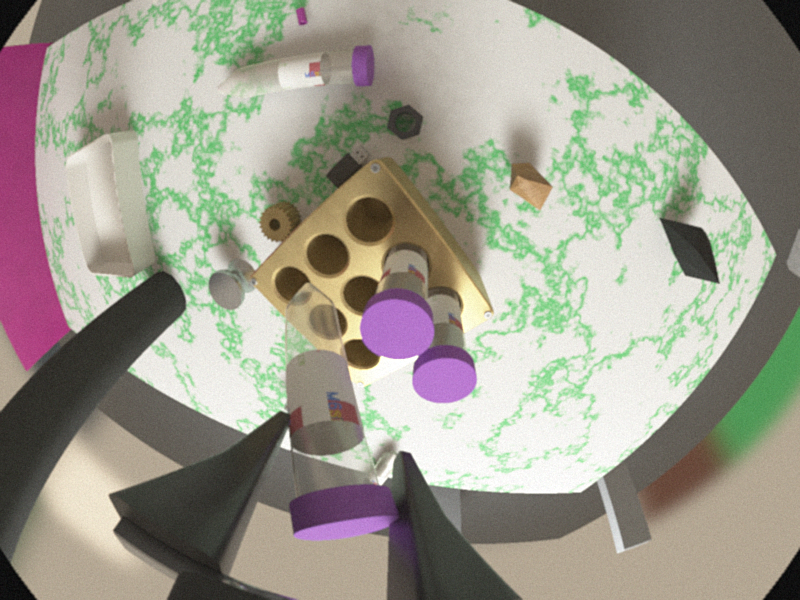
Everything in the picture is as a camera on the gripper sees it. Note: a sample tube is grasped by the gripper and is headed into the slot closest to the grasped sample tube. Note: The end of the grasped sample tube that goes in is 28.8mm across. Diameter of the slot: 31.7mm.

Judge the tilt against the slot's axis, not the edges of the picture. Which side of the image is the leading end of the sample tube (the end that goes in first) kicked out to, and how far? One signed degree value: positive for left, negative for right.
21°
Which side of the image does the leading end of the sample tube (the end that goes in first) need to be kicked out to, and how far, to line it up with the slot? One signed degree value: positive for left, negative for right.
-21°
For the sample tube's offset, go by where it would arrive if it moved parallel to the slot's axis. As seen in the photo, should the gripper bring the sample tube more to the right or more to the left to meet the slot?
It should bring it more to the right.
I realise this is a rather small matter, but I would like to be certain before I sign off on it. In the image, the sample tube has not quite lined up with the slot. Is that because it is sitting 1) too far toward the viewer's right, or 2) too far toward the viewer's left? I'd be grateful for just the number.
2
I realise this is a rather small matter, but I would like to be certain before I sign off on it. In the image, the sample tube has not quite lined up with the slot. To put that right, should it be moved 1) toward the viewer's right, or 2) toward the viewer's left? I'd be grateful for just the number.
1
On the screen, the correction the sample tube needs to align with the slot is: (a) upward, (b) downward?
(a) upward
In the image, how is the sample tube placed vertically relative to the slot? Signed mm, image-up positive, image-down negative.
-9 mm
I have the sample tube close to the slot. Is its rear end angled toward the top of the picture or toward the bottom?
Bottom
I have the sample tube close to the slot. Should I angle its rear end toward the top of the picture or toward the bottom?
Top
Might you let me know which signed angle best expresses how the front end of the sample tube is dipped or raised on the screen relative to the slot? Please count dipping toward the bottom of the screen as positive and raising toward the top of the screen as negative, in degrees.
-7°
